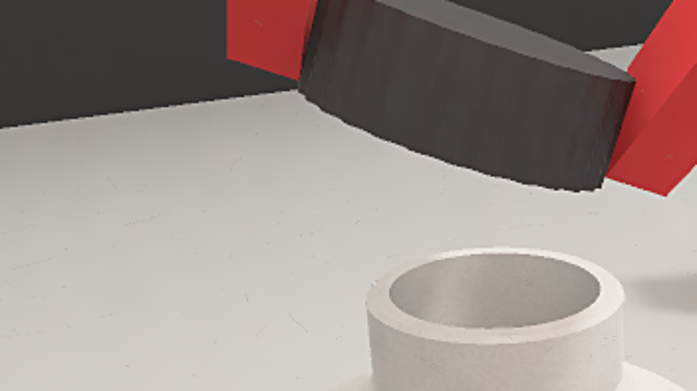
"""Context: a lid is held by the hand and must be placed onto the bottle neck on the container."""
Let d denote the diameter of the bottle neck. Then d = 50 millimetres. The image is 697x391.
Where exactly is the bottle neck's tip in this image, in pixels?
(495, 288)
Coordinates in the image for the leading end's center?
(454, 135)
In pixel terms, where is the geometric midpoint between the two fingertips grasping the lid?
(468, 77)
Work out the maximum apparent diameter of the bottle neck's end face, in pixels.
247 px
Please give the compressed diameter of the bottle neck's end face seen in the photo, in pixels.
89 px
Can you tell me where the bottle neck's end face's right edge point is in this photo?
(618, 284)
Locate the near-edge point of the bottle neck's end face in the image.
(499, 336)
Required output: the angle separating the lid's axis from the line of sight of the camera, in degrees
81°
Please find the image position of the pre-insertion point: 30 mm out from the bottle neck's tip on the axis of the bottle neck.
(489, 132)
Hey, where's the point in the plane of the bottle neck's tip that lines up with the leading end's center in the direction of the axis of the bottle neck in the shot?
(462, 295)
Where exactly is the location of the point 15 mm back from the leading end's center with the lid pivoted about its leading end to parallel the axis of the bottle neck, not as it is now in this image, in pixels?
(449, 47)
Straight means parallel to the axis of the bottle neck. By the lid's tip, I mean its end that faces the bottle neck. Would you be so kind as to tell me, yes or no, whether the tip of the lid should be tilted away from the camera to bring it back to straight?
Yes
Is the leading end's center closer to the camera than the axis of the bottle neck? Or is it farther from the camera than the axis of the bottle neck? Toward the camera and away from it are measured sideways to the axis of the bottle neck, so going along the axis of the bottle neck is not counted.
closer
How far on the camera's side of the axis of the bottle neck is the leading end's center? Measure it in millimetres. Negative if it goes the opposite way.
+3.5
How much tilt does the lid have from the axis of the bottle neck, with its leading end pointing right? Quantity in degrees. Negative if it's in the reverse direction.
-19
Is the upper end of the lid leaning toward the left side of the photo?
No
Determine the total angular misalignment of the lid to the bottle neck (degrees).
19°
